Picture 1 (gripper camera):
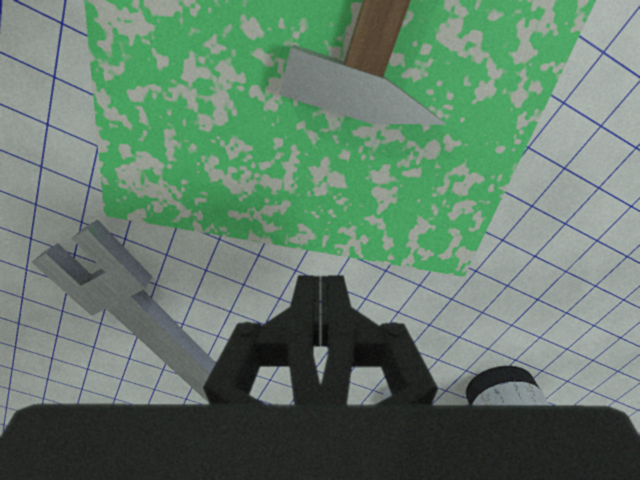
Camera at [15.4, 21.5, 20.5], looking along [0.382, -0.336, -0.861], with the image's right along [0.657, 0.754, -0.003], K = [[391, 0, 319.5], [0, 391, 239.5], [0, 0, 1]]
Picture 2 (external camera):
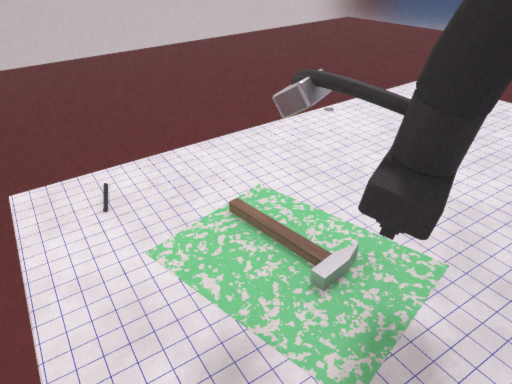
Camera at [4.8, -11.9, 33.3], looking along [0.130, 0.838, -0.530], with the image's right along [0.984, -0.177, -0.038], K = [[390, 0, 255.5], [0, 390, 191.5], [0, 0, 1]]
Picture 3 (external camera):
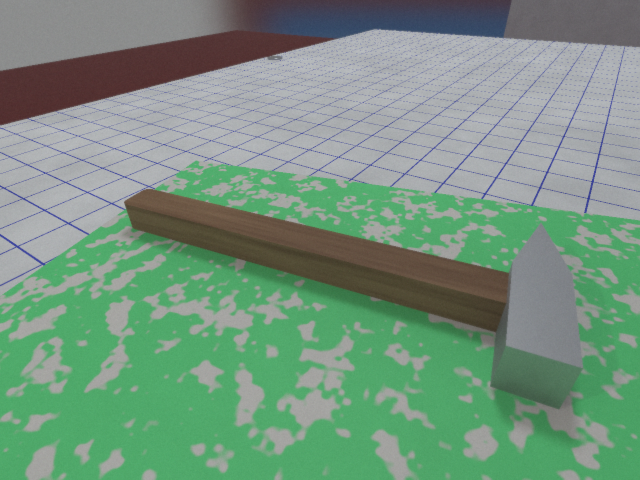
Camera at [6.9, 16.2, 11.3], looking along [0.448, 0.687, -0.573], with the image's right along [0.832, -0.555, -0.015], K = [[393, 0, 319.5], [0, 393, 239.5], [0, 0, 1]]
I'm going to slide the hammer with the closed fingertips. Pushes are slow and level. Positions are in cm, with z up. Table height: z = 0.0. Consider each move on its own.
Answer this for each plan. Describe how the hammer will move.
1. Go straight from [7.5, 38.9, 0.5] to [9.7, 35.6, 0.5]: It slides along with almost no turn.
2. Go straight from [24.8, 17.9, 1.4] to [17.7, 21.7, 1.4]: It slides along with almost no turn.
